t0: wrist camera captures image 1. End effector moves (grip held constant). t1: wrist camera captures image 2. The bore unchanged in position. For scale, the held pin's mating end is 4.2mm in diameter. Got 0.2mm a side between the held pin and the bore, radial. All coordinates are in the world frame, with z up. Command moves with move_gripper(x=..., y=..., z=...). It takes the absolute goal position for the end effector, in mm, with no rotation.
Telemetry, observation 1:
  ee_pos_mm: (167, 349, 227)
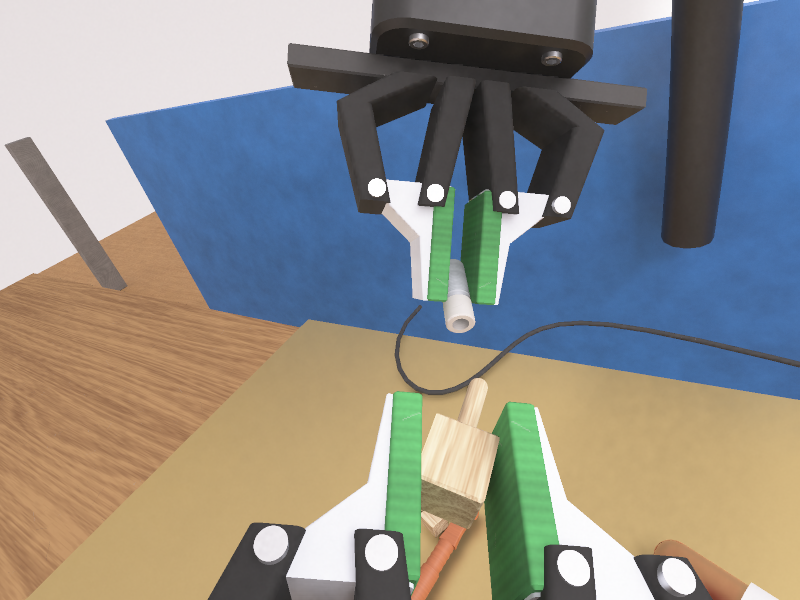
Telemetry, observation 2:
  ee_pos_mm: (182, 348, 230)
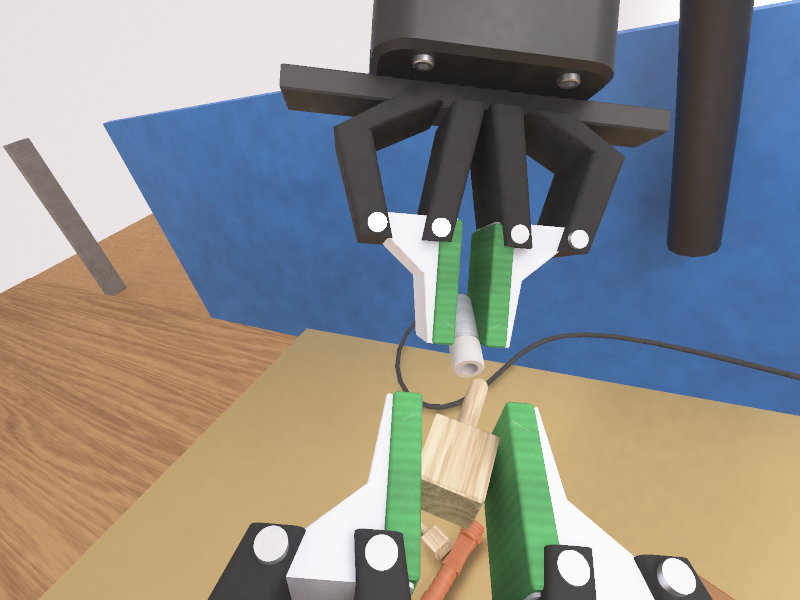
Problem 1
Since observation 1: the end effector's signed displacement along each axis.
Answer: (15, -1, 3)
